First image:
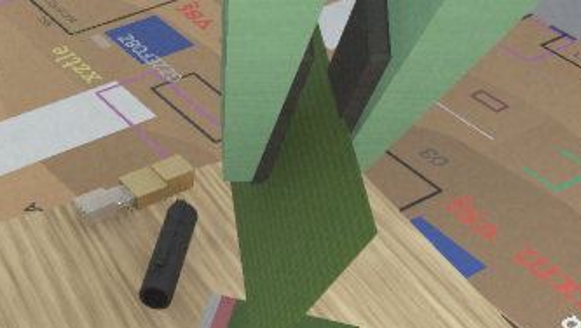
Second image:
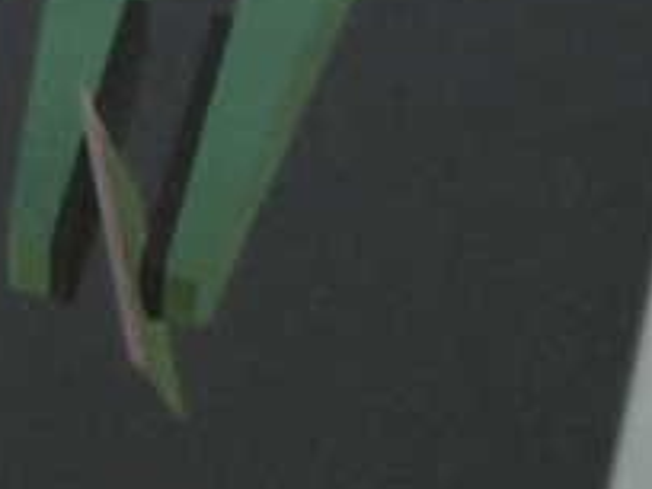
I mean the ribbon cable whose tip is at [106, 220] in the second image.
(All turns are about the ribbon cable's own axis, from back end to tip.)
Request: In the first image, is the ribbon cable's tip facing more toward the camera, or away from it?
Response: away
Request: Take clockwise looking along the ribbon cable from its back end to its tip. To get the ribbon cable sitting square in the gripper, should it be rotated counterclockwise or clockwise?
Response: counterclockwise
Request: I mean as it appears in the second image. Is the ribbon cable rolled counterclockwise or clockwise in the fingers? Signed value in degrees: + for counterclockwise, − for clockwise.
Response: 23.9
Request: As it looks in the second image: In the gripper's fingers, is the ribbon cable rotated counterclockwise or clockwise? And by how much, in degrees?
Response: counterclockwise, 23.9°
